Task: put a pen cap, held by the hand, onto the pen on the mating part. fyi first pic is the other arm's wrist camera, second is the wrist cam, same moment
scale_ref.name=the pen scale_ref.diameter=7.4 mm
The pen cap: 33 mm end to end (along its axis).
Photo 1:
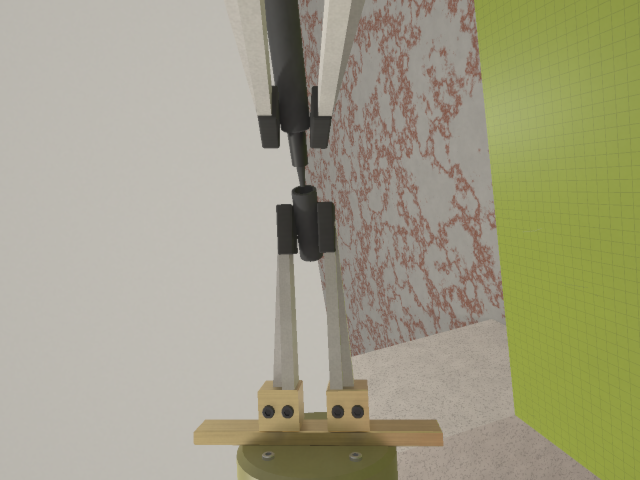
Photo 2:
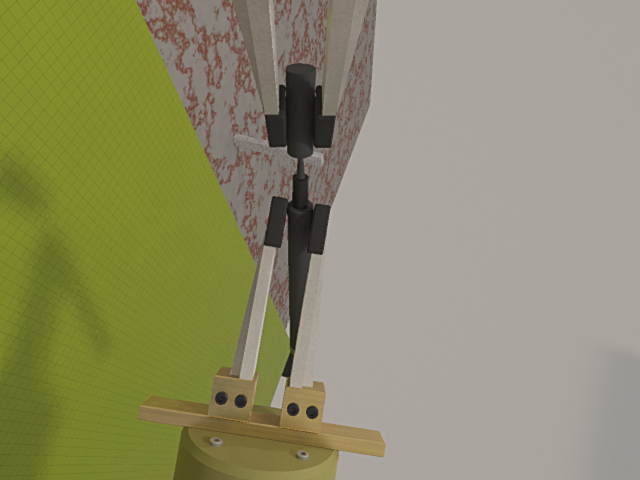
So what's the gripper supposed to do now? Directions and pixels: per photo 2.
It's lined up and straight, so slide it straight on.
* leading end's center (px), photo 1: [303, 189]
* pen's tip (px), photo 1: [302, 186]
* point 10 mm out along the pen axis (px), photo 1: [305, 207]
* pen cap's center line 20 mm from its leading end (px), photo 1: [308, 230]
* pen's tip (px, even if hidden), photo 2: [300, 156]
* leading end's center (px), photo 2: [300, 152]
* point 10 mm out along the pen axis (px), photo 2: [300, 133]
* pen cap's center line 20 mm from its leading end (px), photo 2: [300, 104]
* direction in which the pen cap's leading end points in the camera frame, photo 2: [-0.03, 0.75, 0.66]
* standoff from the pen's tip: 1.8 mm
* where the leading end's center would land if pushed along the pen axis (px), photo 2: [300, 156]
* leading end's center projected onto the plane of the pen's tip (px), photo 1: [303, 185]
